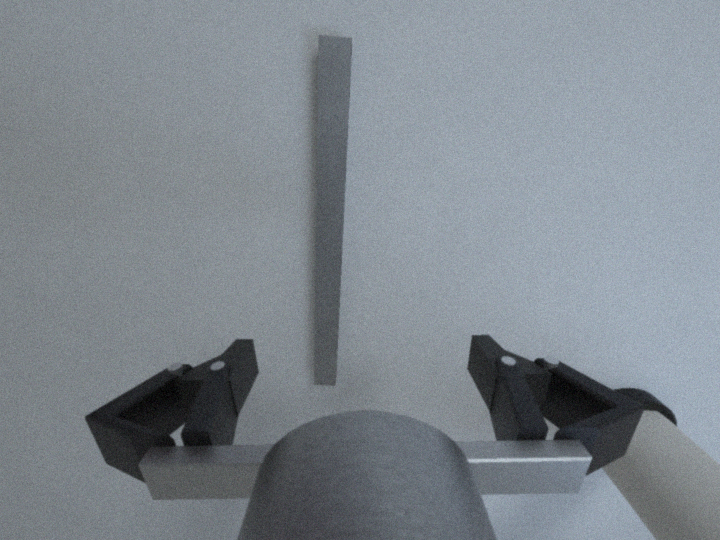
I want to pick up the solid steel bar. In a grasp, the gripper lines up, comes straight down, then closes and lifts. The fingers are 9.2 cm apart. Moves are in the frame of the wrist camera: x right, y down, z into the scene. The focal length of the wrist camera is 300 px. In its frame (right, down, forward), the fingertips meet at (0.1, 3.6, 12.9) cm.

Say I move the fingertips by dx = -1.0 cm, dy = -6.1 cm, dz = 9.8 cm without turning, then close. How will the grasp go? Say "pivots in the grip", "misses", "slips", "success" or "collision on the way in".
success

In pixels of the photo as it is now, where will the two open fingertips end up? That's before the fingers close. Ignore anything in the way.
(287, 239) and (408, 236)

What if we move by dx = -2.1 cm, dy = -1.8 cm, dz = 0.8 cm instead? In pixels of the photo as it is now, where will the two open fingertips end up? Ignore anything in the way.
(216, 313) and (418, 309)

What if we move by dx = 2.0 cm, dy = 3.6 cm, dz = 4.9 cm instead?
(318, 392) and (473, 390)

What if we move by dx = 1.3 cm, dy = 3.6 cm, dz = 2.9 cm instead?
(300, 409) and (474, 406)

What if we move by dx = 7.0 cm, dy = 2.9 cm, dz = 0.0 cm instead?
(417, 423) and (631, 420)

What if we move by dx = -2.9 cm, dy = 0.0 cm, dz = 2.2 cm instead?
(213, 343) and (395, 340)

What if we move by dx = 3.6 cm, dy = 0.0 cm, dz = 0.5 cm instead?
(340, 352) and (544, 349)

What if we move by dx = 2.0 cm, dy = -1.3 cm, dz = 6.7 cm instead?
(322, 307) and (462, 304)

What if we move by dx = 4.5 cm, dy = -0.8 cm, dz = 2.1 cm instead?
(361, 329) and (544, 325)
